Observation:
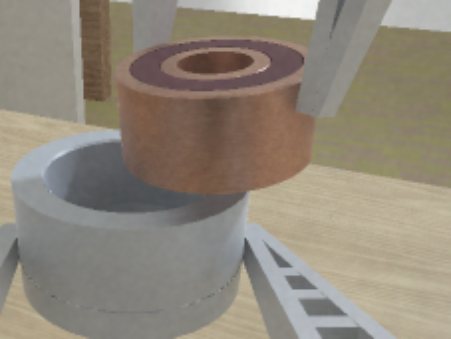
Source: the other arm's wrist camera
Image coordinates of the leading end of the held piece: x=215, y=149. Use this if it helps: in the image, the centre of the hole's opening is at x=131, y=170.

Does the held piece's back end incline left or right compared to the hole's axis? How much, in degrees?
5° left
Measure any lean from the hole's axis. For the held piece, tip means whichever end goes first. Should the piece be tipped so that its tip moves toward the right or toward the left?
Its tip should move toward the left.
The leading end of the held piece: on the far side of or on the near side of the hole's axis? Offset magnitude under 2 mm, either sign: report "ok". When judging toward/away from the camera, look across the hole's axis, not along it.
Near side
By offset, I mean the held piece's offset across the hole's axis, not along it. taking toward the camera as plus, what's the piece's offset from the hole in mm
+4.6 mm
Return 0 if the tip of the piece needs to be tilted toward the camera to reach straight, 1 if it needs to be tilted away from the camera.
0
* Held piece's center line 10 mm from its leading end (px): x=215, y=95
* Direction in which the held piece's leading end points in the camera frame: [0.08, 0.84, 0.54]
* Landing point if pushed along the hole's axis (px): x=212, y=183
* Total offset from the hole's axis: 1.62 cm
